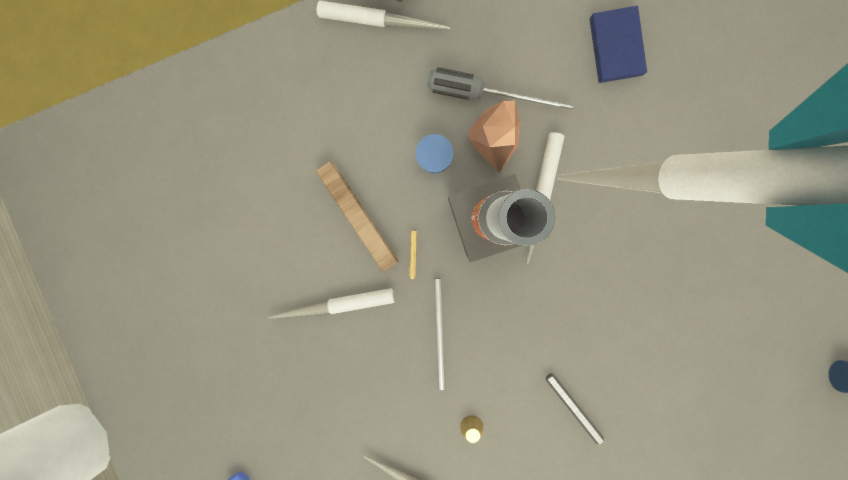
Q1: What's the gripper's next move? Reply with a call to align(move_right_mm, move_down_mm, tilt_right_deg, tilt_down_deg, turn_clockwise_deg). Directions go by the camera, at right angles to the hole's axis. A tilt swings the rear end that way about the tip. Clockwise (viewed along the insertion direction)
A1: align(-11.7, 15.8, -23, -5, 0)

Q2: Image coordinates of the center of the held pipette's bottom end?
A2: (558, 177)

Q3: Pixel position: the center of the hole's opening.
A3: (526, 217)

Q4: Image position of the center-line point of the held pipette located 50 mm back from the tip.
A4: (664, 177)

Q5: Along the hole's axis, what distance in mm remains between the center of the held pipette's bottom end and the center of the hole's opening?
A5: Hard to tell from nearly end-on: roughly 0 to 17 mm. A look from the side would settle it.

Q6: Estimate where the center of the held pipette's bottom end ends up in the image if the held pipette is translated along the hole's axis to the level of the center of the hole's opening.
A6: (556, 177)
